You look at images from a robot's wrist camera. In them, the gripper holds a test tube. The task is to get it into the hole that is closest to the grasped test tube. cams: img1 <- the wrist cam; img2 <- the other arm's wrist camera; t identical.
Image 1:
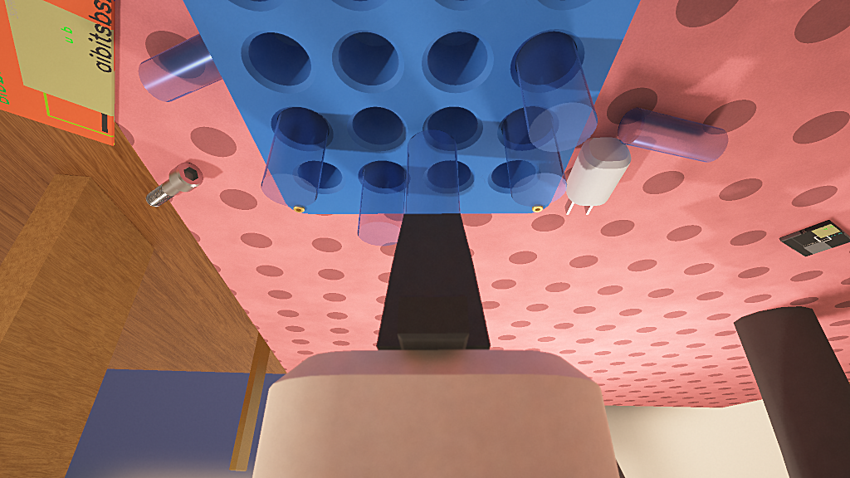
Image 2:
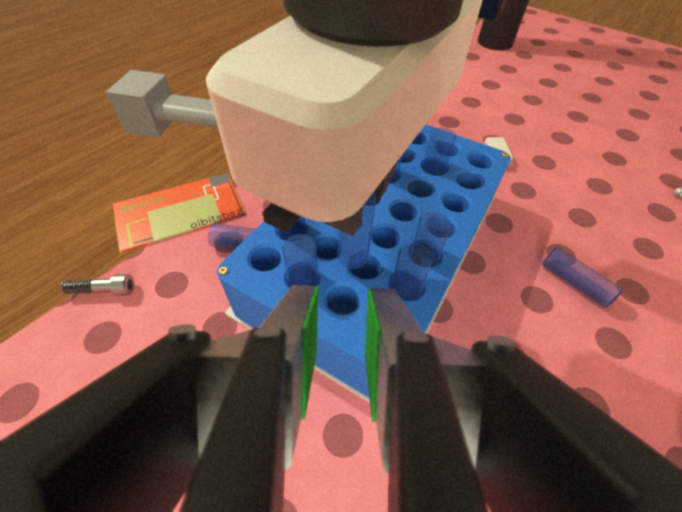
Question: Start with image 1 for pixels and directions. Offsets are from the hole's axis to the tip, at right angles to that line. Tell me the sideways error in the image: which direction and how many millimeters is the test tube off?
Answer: Left, 7.9 mm

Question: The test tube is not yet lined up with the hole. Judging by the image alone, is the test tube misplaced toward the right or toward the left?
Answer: Toward the left

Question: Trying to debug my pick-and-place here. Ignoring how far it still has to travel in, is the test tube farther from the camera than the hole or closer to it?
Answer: Farther

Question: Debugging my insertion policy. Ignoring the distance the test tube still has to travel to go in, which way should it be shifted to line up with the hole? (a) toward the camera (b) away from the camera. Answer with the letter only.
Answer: a

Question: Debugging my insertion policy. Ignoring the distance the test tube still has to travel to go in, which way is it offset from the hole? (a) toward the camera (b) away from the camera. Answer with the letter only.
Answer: b
